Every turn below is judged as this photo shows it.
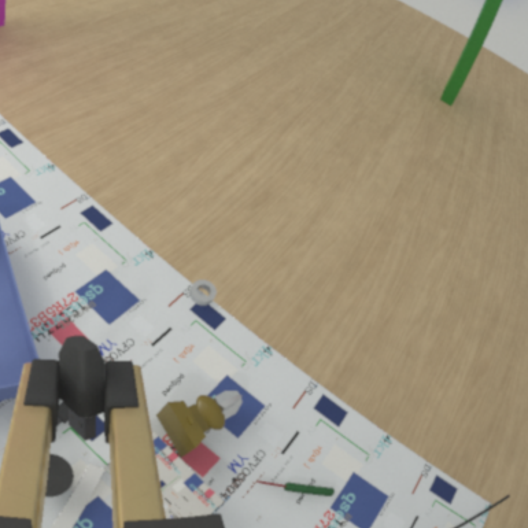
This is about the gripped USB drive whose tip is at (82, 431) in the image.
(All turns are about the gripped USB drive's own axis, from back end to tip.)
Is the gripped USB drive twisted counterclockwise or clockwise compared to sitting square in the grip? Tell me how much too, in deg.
30 degrees counterclockwise
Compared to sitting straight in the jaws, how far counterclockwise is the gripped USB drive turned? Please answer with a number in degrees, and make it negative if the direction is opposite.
30
